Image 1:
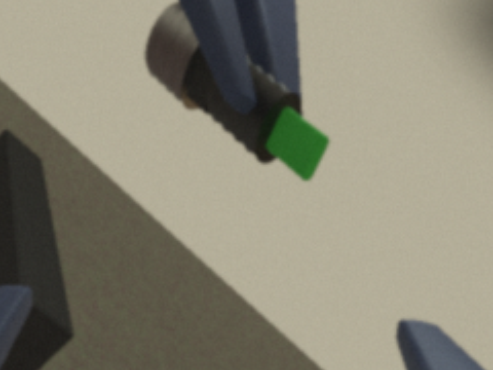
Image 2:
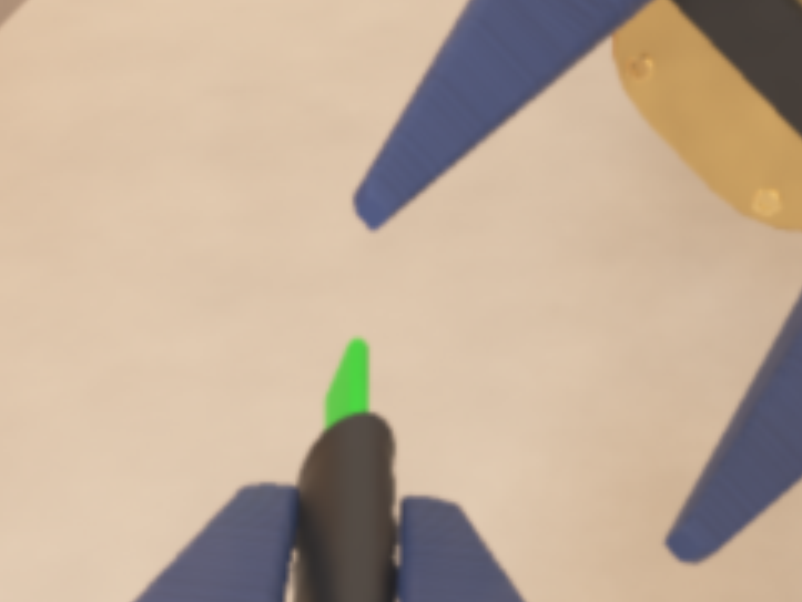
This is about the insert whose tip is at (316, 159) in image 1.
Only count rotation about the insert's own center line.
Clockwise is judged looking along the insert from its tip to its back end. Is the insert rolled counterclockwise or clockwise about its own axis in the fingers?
Counterclockwise
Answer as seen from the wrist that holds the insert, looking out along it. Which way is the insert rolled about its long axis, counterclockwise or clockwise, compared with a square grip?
Clockwise
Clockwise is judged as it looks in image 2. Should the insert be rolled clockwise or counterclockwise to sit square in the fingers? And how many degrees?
16 deg counterclockwise
